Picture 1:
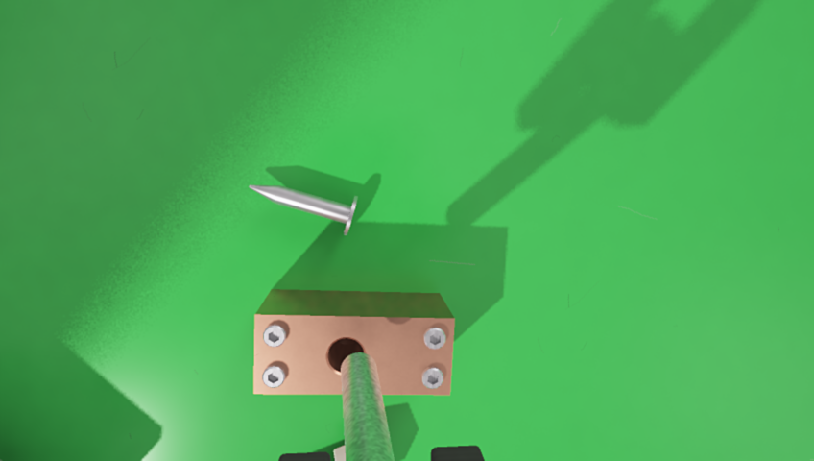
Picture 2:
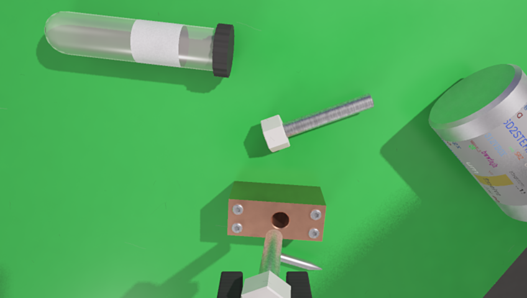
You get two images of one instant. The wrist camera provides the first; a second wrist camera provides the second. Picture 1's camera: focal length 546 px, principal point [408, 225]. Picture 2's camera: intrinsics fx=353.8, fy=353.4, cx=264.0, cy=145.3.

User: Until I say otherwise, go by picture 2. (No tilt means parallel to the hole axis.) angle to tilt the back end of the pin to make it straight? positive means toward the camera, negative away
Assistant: -6°
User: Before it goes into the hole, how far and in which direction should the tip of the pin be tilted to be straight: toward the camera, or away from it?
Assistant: 6° toward the camera
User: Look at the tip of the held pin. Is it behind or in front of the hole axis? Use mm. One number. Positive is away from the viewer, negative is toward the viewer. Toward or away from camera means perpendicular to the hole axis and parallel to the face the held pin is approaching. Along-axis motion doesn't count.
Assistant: +2
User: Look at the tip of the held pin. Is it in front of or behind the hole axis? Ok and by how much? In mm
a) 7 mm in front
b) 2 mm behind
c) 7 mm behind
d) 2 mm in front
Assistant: b
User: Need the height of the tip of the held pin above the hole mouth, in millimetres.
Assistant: 14 mm
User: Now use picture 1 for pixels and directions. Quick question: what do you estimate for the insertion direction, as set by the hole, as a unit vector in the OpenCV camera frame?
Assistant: [-0.09, -0.13, 0.99]
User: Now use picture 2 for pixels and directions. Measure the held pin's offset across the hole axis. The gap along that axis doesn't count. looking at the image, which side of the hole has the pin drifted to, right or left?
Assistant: left
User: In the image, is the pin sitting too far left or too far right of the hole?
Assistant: Left
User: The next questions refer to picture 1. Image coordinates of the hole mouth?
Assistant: [346, 356]
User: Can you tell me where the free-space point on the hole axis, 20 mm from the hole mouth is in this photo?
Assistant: [344, 386]
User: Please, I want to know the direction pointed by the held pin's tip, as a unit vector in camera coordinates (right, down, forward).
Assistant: [-0.15, -0.22, 0.96]
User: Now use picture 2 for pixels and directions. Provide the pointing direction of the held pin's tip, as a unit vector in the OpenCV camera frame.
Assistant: [0.08, -0.17, 0.98]
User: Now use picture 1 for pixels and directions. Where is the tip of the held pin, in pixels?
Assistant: [358, 367]
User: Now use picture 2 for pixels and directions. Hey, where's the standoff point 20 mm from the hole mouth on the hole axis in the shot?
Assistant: [280, 238]
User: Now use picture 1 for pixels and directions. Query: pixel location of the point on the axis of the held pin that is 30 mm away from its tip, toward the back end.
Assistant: [367, 438]
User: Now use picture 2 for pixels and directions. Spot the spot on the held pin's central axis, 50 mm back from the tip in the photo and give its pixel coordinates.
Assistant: [266, 289]
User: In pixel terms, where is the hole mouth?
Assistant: [280, 220]
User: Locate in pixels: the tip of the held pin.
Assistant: [274, 236]
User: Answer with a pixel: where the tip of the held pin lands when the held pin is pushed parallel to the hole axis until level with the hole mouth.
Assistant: [274, 223]
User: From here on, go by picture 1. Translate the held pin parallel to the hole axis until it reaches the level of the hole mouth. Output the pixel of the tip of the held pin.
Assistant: [358, 348]
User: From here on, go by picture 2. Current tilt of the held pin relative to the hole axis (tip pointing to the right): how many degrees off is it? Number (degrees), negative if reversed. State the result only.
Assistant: +3
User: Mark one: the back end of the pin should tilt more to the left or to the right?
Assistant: right
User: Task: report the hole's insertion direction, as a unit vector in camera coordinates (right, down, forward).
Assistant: [0.03, -0.26, 0.96]
